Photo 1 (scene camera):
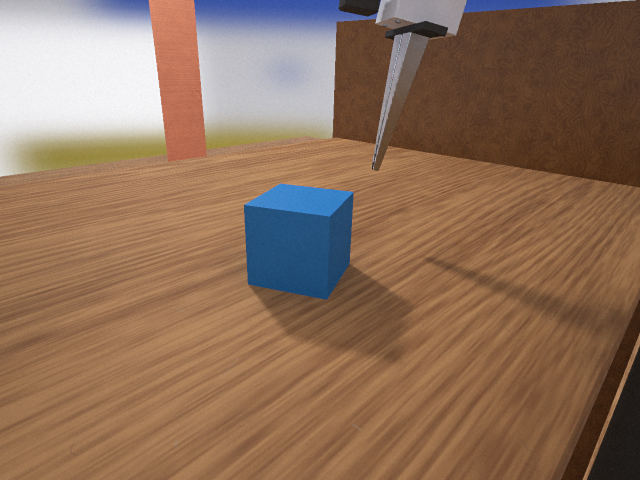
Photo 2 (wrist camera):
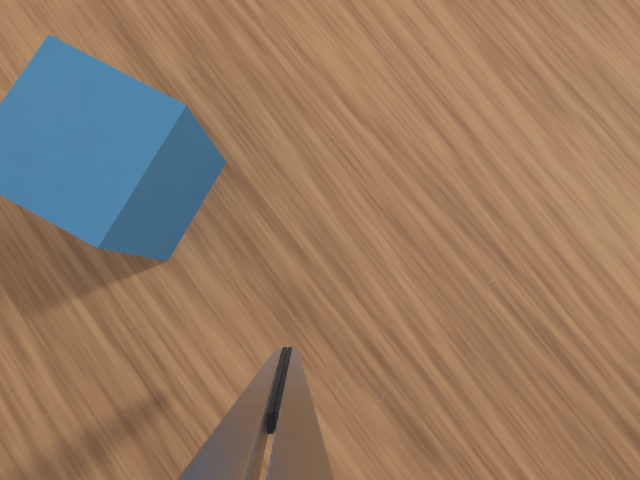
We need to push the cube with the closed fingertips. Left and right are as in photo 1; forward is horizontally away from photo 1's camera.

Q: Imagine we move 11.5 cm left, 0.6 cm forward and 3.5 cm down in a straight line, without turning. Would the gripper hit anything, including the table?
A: No
